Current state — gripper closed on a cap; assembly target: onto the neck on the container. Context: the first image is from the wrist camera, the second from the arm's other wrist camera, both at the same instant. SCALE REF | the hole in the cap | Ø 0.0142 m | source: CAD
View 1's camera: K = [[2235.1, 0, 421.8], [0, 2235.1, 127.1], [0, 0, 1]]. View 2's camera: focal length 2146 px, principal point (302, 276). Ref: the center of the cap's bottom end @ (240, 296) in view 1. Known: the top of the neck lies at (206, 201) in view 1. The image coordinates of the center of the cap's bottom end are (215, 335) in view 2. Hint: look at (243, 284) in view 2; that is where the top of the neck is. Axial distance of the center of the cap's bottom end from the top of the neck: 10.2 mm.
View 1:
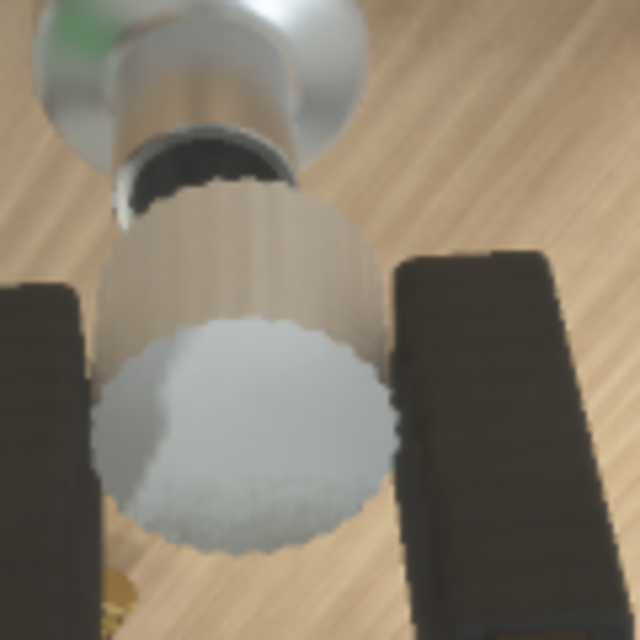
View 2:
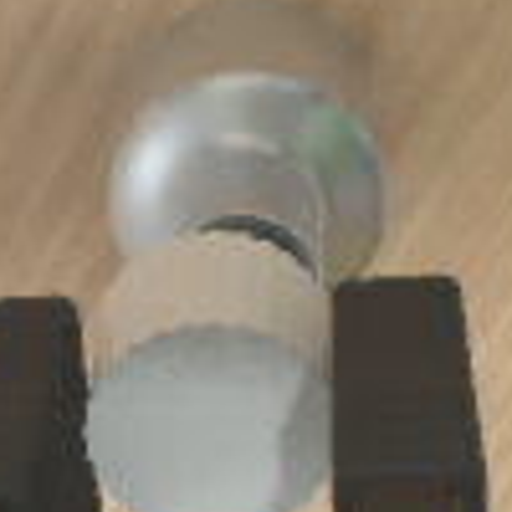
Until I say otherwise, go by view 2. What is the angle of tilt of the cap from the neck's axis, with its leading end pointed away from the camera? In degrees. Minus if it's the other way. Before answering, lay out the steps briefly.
Leading end at (215, 335)
10 mm back along its center line: (213, 399)
If it were straight, that would be at (210, 394)
The difference has a component of 5.1 px farther from the camera
At about 11.45 px/mm, that's 5.1 / 11.45 = 0.4 mm
Its rear end leans asin(0.4 / 10) = 2° that way, so its leading end points closer to the camera
Answer: -2
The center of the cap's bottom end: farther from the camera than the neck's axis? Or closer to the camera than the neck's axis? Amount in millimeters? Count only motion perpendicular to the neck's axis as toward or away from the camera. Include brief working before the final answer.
View 2: leading end at (215, 335), neck at (243, 284)
View 1: leading end at (240, 296), neck at (206, 201)
Let g be the gap along the axis, d the offset away from view 2's camera, and s the offset to the right in view 2
s ≈ -2.1 mm
In view 2 it looks 4.3 mm out along the axis: 0.43 g + 0.9 d + 0.01 s = 4.3
In view 1 it looks 6.4 mm out along the axis: 0.6 g - 0.79 d - 0.09 s = 6.4
Solving: g = 10.2 mm, d = -0.1 mm
Answer: 0.1 mm closer
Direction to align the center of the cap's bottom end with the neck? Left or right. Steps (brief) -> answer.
Leading end at (215, 335), neck at (243, 284)
Gap along the axis ≈ 10.2 mm
Pushed straight on, it lands at (219, 280)
Its miss has a component of 24.5 px left
Scale that way ≈ 11.75 px/mm
Offset = 24.5 / 11.75 = 2.1 mm
Answer: right
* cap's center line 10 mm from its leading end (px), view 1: (243, 391)
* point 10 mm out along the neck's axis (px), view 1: (209, 291)
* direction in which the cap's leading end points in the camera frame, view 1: [-0.08, -0.54, 0.84]
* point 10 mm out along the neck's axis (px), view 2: (240, 337)
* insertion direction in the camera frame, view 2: [0.00, -0.43, 0.90]
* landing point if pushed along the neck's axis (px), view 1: (236, 204)
